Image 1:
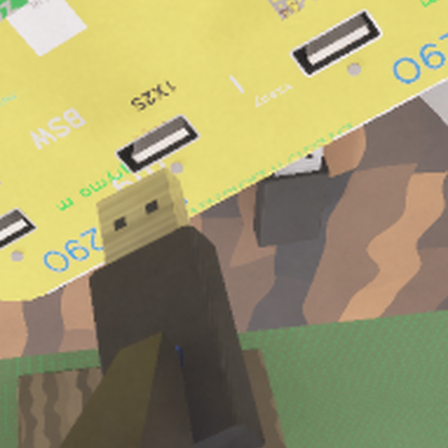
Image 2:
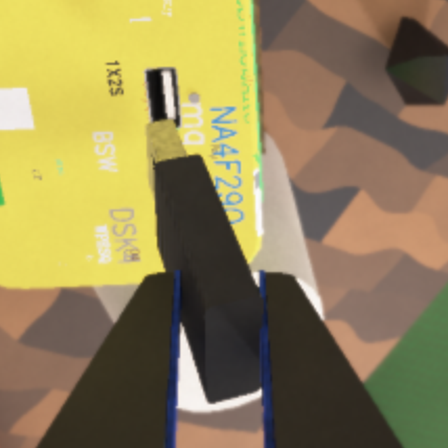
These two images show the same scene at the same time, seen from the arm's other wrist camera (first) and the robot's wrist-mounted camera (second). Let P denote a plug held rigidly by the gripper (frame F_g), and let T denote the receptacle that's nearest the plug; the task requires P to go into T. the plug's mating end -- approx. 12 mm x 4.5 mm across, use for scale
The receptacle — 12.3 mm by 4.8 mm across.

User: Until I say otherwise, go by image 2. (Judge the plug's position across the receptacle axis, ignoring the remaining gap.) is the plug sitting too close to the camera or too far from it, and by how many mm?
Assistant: too far from the camera, 3.0 mm
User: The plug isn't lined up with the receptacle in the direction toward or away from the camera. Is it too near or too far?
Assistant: Too far
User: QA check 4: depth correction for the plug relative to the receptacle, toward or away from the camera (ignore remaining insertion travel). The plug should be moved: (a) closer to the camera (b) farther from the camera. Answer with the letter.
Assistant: a
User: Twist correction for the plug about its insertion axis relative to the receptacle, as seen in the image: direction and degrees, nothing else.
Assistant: counterclockwise 3°
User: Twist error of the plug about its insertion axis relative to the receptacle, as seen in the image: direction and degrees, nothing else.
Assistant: clockwise 3°
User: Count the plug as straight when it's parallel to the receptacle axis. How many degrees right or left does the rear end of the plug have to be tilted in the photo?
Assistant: 16° left.
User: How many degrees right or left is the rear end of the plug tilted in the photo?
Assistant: 16° right.
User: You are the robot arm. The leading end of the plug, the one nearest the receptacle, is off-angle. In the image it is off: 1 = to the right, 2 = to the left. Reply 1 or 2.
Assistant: 2
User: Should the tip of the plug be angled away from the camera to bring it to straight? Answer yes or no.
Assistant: no
